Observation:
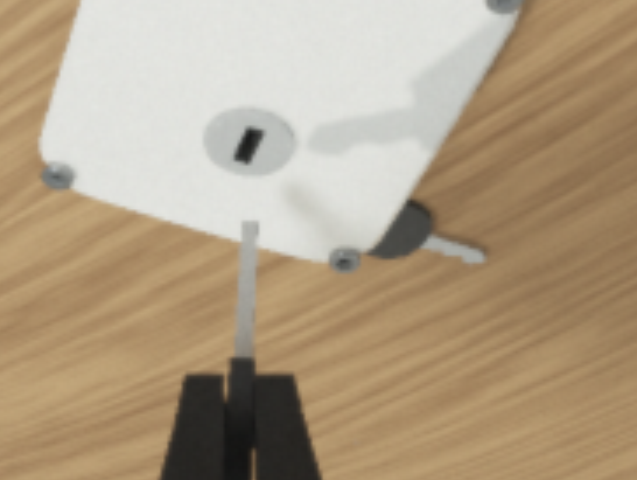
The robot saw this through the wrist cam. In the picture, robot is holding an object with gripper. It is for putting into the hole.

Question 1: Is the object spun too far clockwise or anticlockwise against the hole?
anticlockwise
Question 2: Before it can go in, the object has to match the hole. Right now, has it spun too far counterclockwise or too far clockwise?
counterclockwise
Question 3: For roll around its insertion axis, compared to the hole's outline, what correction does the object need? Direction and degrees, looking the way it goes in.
Clockwise 18.0°
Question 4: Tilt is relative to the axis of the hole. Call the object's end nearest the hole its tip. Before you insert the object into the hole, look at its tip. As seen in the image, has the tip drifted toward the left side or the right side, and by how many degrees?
The left side, 3.0 degrees
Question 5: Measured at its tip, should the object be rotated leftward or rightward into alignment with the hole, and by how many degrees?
Rightward, 3.0°
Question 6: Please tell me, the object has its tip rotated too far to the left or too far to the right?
Too far to the left.
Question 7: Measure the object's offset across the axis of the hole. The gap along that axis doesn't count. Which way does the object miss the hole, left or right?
right
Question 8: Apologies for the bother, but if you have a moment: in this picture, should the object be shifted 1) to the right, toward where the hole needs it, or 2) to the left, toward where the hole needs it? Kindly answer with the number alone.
2
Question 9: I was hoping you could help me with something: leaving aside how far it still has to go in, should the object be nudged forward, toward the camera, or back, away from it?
forward
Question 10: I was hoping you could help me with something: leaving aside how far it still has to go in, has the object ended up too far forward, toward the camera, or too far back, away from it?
back
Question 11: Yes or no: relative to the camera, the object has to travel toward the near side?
Yes
